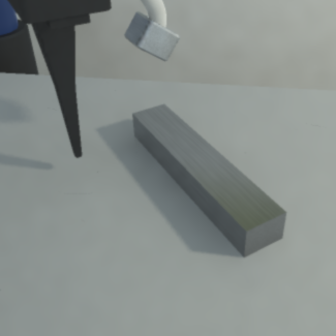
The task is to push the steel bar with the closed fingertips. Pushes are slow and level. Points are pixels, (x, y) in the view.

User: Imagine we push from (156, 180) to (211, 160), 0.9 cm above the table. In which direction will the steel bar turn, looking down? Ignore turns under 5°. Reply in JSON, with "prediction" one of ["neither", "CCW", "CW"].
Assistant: {"prediction": "CW"}
